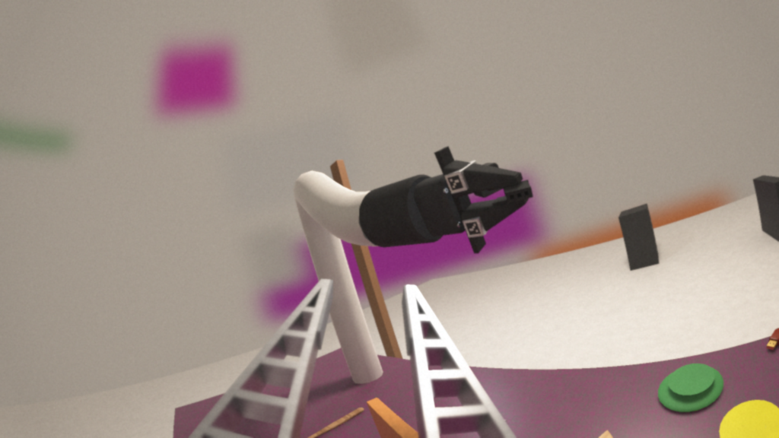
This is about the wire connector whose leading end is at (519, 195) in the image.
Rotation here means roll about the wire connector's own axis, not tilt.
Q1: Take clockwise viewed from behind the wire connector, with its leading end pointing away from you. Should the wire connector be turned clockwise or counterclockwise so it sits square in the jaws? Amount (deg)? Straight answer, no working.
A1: Clockwise, 6°
